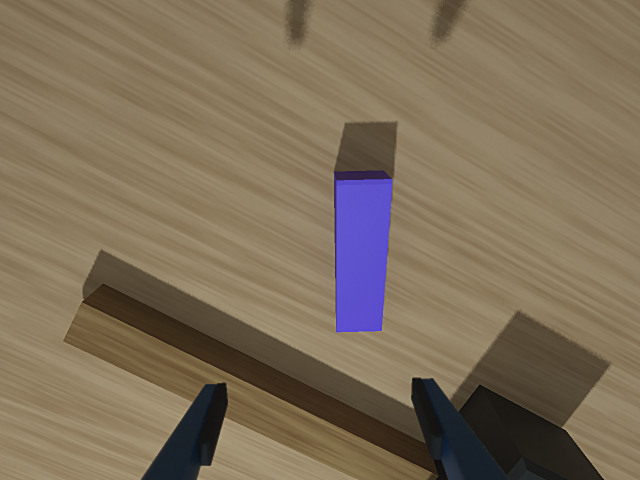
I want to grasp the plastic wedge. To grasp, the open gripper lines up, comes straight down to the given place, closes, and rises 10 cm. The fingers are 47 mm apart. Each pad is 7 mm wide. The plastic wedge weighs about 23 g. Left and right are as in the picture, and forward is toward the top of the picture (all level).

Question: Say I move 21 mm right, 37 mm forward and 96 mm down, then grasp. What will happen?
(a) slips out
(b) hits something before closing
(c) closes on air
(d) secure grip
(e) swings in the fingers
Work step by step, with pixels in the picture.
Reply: Open fingertips: (310, 185) and (419, 183)
Their height above the table: 11 mm
Way in: clear.
The fingers overlap it by 14 mm from their tips.
Width at the pads: 22 mm
Once gripped, the pads press on it head-on.
Weight: about 23 g
Center of mass: (360, 238), 25 mm horizontally from the middle of where it's gripped
The pads can hold that.
Answer: d
